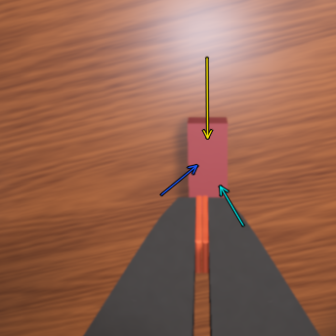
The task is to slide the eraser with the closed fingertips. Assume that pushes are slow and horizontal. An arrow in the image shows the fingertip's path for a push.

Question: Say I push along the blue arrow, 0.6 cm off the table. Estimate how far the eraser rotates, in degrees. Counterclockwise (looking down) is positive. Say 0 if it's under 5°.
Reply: 0
